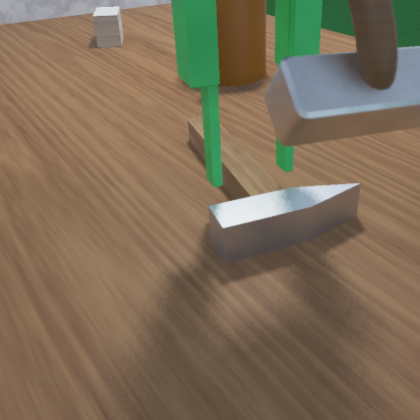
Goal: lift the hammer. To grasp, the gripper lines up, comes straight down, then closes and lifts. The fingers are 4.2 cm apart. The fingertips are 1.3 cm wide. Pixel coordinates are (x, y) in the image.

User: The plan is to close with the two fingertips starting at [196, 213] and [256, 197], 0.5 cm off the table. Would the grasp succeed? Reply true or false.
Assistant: false
